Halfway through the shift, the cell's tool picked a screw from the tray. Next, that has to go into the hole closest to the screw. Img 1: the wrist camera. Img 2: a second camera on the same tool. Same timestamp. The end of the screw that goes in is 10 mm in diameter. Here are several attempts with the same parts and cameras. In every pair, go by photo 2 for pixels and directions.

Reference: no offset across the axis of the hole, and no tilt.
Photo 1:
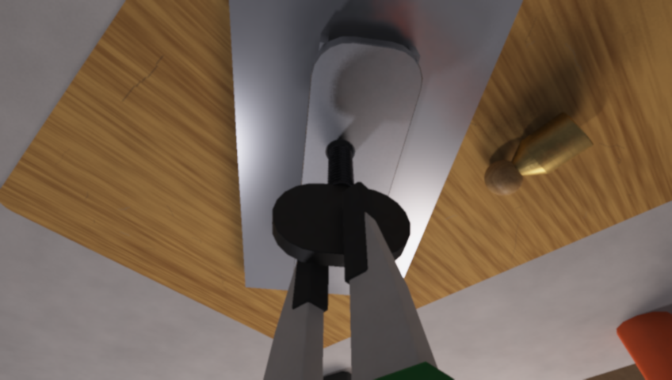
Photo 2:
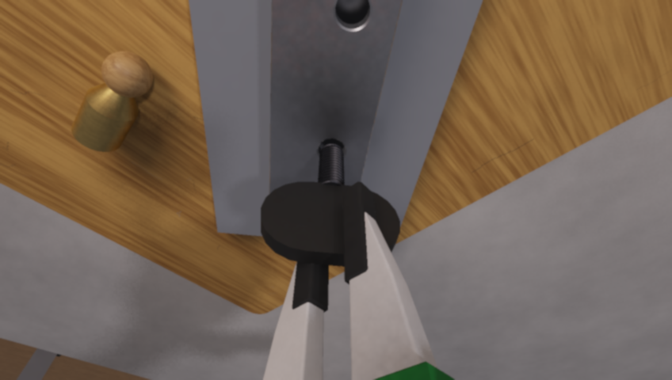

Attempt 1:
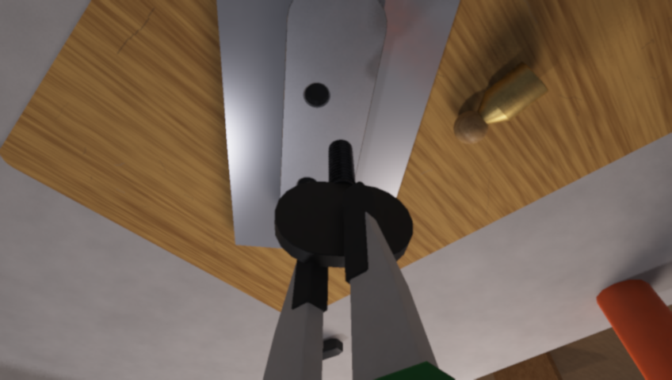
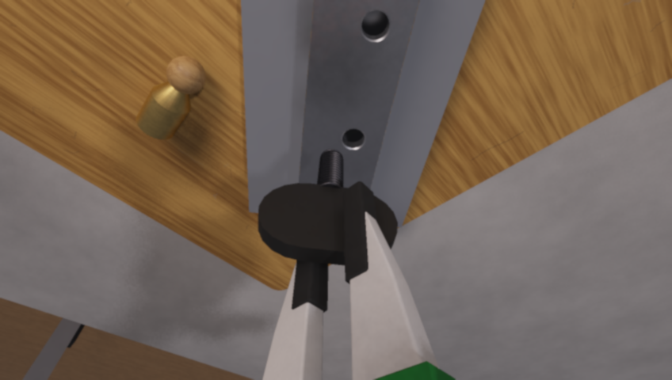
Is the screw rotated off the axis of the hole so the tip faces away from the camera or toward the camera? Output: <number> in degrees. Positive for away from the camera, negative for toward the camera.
4
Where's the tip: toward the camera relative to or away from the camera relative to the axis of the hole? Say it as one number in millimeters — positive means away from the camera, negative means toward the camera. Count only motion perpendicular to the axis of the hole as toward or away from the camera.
-9
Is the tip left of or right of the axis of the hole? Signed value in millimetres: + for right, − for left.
-10
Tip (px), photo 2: (331, 158)
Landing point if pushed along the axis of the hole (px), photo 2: (332, 122)
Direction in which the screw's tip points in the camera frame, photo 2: [0.02, -0.59, 0.81]

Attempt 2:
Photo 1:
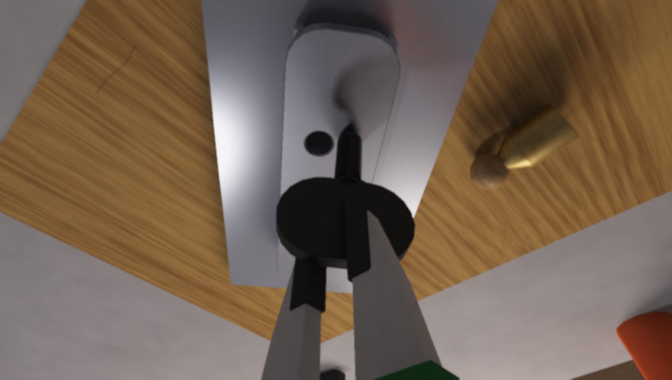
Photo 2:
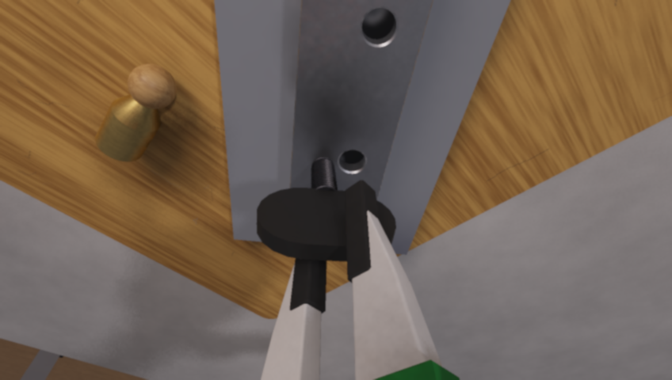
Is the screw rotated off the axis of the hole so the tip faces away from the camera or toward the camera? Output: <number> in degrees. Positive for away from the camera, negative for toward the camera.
9
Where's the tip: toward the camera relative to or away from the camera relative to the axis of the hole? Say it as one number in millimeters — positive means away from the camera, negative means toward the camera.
2
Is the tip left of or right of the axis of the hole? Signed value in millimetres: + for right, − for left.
-12
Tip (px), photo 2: (322, 167)
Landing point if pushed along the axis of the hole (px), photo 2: (322, 165)
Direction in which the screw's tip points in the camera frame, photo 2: [-0.06, -0.51, 0.86]

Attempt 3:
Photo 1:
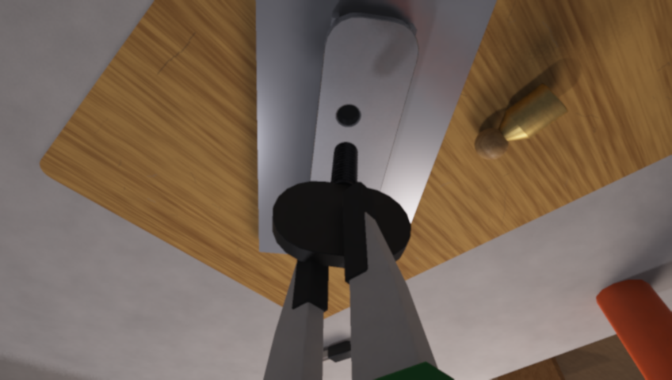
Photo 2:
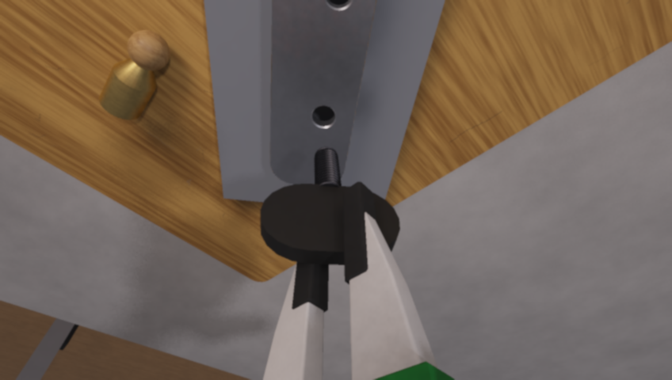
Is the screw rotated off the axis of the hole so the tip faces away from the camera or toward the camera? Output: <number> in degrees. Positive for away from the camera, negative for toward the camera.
2
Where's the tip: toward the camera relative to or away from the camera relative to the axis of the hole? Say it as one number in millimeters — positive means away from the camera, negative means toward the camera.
1
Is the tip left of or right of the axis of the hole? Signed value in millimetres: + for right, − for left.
2
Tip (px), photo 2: (326, 156)
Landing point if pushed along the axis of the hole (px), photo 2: (327, 118)
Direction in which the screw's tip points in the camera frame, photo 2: [-0.06, -0.61, 0.79]

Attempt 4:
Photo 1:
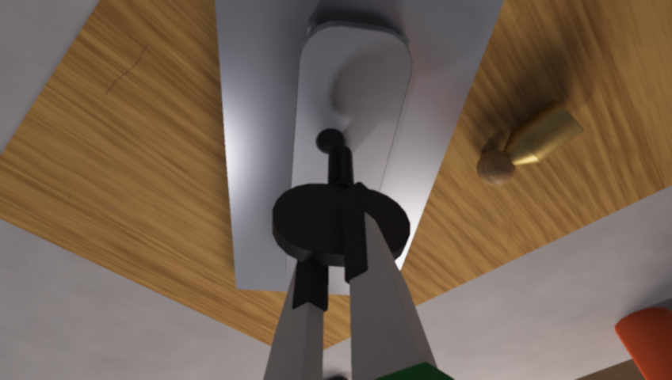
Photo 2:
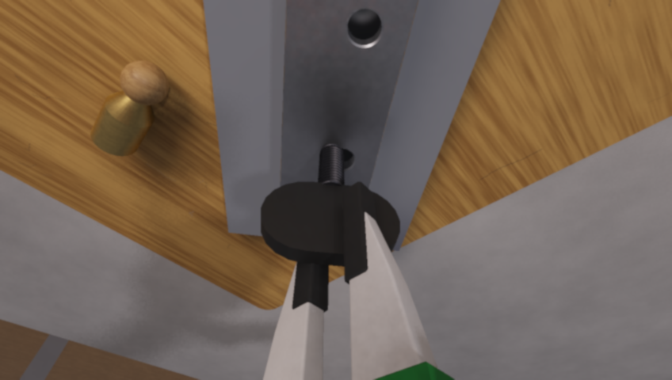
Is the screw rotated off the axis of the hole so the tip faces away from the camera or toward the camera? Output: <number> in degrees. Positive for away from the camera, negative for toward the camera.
1
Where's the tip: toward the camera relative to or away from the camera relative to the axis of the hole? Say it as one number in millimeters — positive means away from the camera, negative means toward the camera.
-5
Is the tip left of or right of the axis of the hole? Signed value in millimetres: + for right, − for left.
-4
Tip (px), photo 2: (331, 153)
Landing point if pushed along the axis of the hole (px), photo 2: (331, 150)
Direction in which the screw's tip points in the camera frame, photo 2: [0.00, -0.64, 0.77]

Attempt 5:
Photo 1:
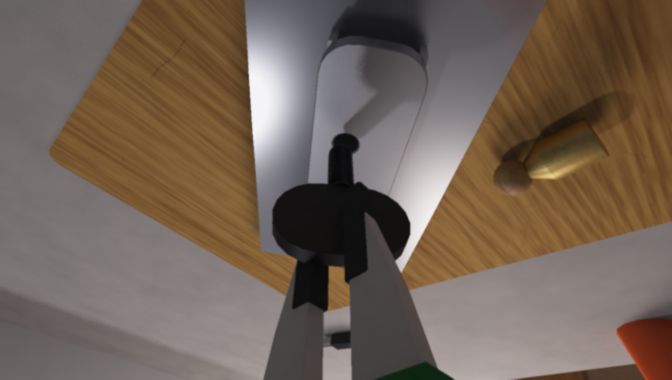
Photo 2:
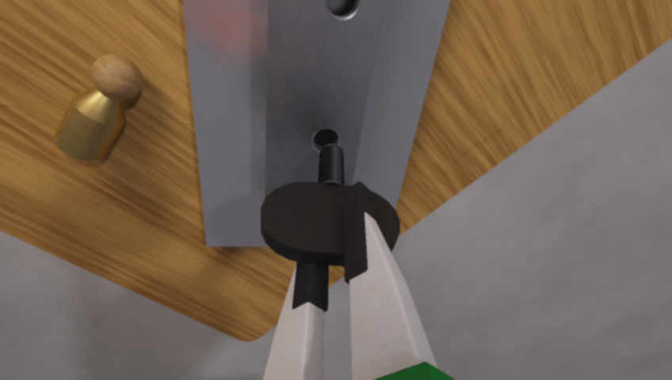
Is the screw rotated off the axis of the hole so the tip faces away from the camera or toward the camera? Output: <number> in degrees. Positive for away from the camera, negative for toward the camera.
-5
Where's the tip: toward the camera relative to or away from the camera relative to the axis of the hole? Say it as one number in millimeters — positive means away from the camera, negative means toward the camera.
2
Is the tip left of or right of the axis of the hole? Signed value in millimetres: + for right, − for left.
1
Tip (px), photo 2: (331, 153)
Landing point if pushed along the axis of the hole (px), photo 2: (329, 144)
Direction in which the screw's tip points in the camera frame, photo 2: [0.00, -0.64, 0.77]
